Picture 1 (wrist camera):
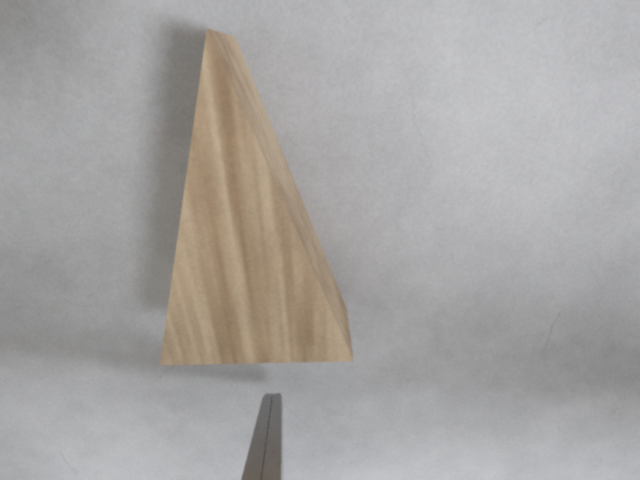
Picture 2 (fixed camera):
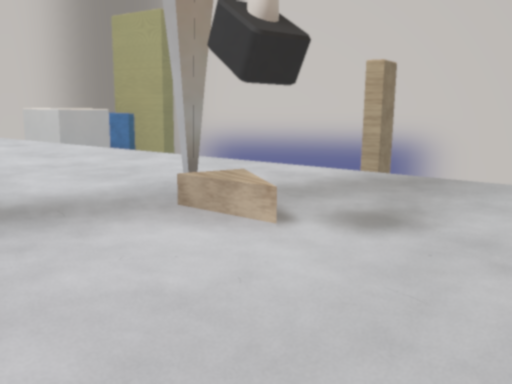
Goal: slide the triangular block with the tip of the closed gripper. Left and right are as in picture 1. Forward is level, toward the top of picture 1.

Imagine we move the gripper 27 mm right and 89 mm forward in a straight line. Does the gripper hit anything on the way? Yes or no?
Yes
